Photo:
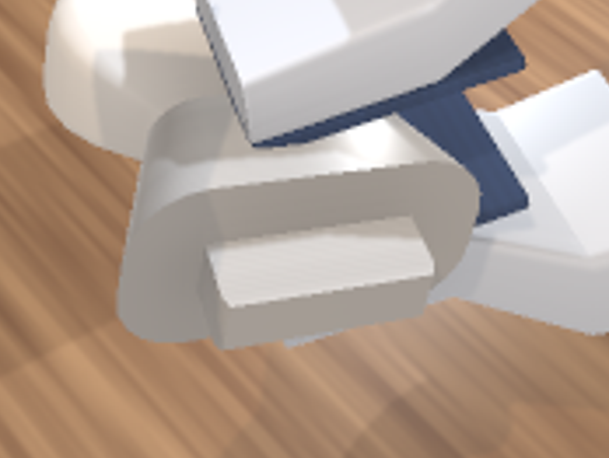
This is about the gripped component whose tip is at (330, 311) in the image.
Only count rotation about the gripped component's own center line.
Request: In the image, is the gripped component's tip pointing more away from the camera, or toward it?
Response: toward
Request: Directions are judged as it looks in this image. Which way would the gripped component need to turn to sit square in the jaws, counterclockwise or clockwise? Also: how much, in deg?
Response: counterclockwise, 16.2°
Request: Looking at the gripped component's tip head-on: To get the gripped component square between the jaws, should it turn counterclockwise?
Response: yes
